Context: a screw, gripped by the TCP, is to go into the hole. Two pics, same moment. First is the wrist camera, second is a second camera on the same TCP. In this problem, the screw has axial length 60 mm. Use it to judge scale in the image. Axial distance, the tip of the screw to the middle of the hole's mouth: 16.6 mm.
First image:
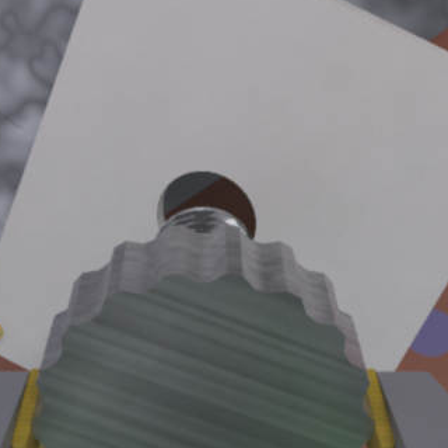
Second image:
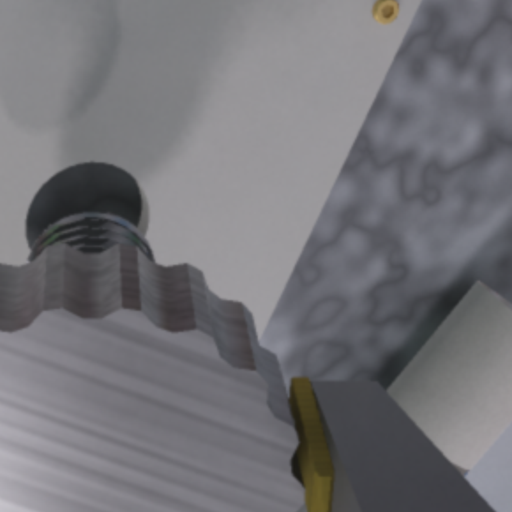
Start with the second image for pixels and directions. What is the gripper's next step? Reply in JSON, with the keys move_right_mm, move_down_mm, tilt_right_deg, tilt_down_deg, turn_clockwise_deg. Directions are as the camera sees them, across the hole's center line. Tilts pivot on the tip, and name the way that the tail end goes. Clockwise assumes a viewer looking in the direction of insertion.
{"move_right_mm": 3.8, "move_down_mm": -0.1, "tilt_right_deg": 15, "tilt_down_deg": 0, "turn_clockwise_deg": 0}
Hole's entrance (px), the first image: [205, 220]
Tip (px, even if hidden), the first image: [203, 253]
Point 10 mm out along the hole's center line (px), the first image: [192, 238]
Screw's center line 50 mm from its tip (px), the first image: [203, 390]
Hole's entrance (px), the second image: [88, 222]
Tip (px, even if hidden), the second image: [91, 268]
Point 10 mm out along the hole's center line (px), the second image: [104, 247]
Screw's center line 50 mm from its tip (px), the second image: [91, 447]
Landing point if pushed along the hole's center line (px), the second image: [65, 225]
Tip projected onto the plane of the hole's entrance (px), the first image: [224, 221]
